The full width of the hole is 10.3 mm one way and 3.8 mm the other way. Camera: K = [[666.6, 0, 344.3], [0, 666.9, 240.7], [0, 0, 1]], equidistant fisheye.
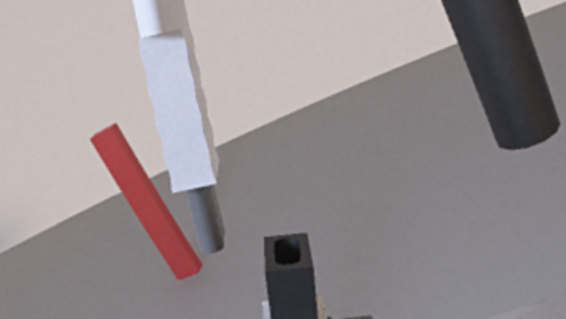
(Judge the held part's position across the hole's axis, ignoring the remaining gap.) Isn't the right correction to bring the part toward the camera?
Yes
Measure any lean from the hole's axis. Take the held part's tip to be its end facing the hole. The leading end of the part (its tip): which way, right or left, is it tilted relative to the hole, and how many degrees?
Right, 6°
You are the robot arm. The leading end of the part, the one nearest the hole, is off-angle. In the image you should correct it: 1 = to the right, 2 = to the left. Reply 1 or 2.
2
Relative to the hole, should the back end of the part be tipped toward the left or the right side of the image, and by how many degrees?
Toward the right side, 6 degrees
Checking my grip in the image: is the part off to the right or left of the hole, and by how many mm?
Left, 10.7 mm
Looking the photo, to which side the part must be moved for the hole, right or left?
Right
